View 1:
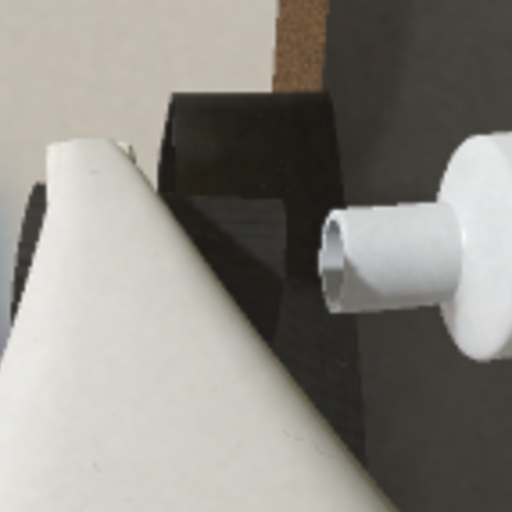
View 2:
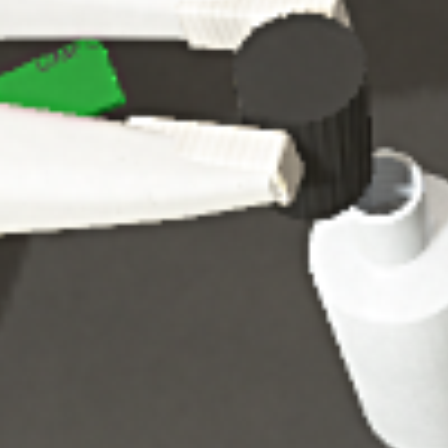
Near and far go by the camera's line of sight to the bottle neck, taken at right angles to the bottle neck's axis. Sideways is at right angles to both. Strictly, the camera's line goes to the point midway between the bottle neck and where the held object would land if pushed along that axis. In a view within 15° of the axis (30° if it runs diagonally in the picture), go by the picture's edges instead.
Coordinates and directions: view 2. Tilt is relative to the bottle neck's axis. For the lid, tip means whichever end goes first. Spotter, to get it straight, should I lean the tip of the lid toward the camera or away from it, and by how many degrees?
Toward the camera, 4.1°
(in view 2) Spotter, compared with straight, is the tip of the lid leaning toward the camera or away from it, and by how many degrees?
Away from the camera, 4.1°
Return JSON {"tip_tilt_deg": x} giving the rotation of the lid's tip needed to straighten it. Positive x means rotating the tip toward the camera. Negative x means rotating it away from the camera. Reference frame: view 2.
{"tip_tilt_deg": 4.1}
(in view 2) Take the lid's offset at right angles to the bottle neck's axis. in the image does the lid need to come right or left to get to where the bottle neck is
right
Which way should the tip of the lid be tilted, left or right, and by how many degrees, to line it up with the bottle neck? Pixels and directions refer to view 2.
Right, 5.1 degrees
